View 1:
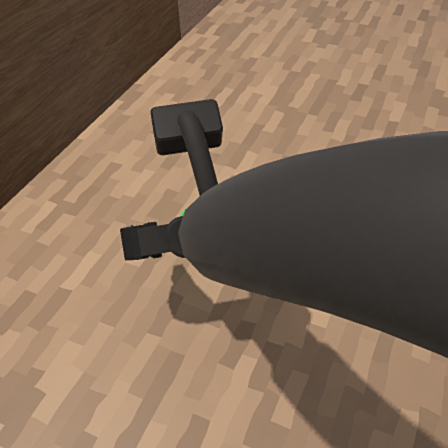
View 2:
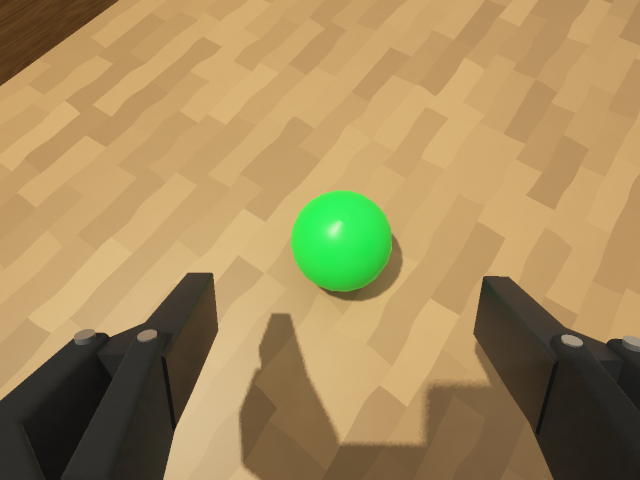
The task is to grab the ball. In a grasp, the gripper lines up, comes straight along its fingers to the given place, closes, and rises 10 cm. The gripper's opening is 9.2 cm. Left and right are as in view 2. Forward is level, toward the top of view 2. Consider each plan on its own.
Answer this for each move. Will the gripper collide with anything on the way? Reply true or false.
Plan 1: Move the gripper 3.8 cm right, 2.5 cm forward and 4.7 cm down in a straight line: true
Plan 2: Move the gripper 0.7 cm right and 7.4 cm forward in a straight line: false
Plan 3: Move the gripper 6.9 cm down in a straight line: true
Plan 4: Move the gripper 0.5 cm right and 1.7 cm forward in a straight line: false
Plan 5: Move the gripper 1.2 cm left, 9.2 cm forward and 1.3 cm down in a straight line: false
